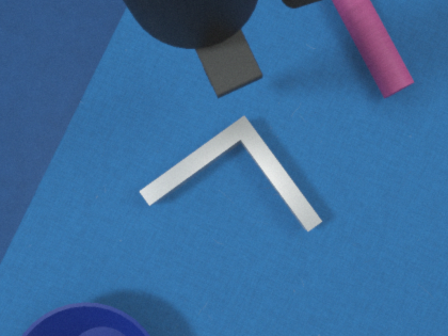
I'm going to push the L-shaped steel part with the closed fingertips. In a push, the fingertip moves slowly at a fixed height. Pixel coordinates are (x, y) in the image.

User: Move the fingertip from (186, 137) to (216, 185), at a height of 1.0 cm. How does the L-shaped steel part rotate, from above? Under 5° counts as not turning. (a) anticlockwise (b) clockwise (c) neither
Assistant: a
